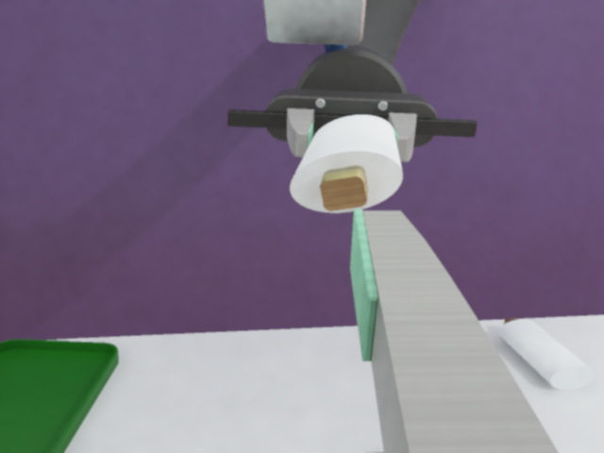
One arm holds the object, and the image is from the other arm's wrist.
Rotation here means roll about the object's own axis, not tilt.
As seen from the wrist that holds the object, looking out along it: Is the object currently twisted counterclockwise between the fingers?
no
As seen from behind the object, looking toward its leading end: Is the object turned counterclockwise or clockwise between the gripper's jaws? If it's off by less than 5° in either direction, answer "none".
clockwise
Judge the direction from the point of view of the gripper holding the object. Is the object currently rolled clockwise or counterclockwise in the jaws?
clockwise
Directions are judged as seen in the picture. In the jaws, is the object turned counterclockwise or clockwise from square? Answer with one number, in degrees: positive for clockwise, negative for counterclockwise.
-13
